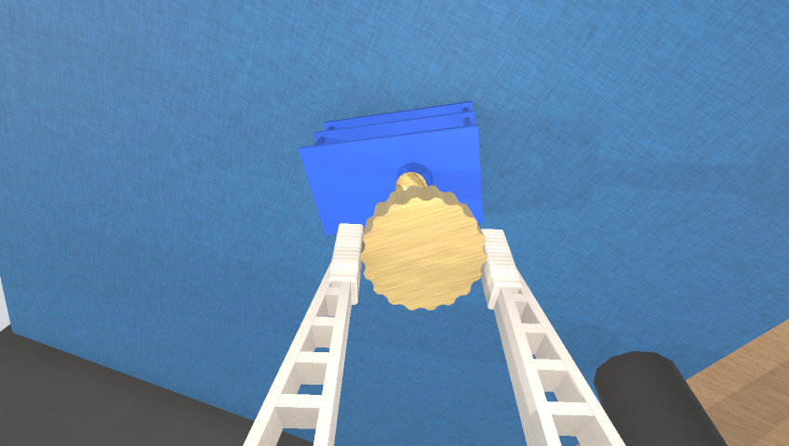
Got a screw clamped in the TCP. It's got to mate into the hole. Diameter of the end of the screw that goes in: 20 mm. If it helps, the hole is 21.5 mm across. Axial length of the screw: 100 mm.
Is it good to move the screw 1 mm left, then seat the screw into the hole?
No. That move goes the wrong way. Tilt the screw's back end 5.5 degrees left and 11.7 degrees away from the camera, pivoting on its tip. Shift the screw 1 mm right. Then guide it straight in.
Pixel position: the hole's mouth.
(414, 180)
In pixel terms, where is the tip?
(411, 186)
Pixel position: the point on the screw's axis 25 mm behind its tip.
(413, 198)
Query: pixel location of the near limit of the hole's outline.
(416, 165)
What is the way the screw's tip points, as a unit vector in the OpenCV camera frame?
[0.00, -0.36, 0.93]
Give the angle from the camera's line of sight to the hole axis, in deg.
25.5
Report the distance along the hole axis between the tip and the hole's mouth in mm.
11 mm
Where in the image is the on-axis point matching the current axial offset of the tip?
(412, 187)
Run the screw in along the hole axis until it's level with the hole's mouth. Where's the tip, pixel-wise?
(412, 179)
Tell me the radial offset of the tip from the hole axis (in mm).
1
